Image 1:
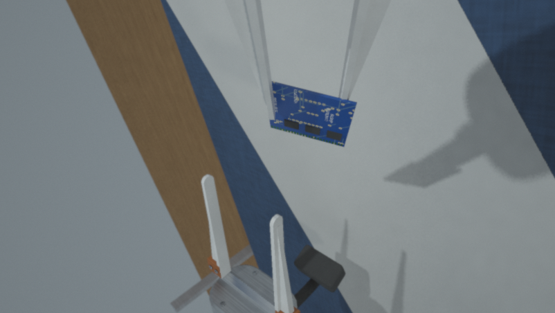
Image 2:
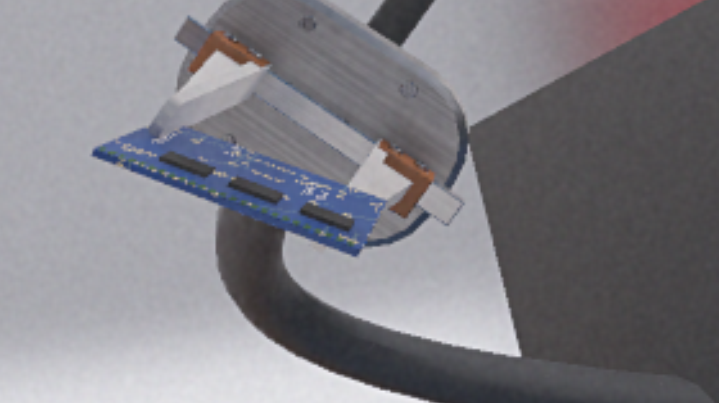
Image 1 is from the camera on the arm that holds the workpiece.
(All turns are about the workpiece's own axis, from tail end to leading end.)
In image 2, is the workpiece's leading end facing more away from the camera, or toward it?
Toward

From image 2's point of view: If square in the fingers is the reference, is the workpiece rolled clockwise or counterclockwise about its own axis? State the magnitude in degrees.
Counterclockwise, 15 degrees
